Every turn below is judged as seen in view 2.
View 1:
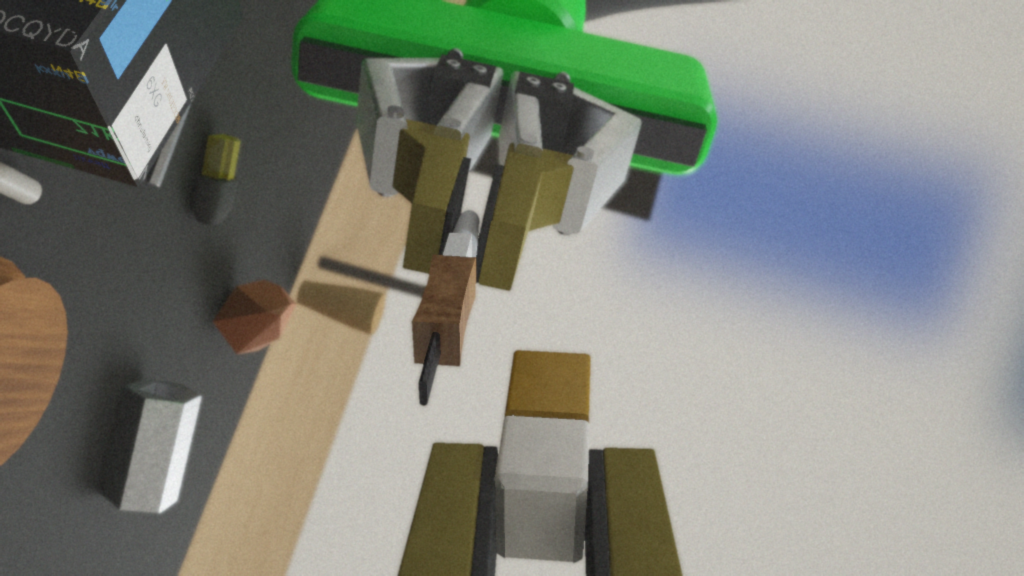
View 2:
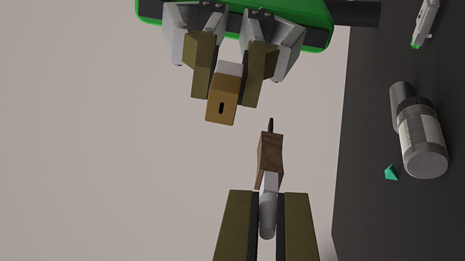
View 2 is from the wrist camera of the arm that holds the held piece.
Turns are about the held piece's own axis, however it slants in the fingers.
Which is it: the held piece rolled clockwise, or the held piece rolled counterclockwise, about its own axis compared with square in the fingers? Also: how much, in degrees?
10 deg clockwise
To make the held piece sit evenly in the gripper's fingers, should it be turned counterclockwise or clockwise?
Counterclockwise
